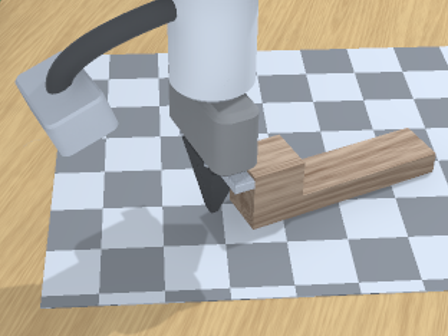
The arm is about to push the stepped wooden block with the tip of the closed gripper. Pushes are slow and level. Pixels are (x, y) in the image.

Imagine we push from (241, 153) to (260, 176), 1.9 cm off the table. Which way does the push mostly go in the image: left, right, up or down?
down

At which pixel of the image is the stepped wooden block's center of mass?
(315, 175)

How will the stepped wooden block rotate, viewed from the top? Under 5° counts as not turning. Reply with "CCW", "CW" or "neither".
CCW
